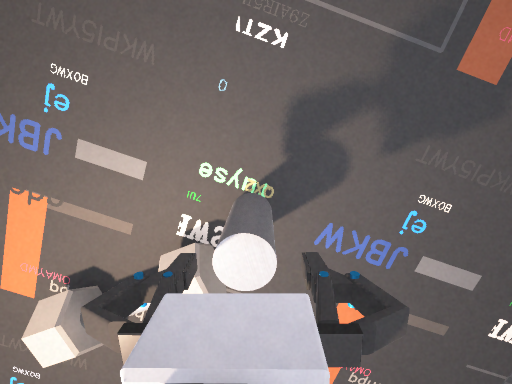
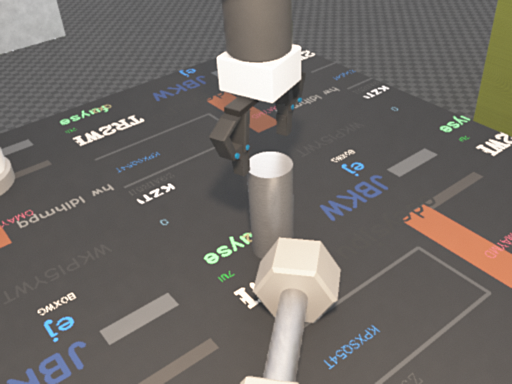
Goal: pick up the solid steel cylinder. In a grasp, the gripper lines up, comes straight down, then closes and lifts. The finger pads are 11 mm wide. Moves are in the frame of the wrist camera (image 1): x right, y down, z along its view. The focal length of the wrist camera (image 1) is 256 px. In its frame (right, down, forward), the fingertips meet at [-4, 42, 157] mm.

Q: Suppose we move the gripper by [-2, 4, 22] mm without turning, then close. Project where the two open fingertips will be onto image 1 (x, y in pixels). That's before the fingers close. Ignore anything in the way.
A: [201, 258] and [293, 258]

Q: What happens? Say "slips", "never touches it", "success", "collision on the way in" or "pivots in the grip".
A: success
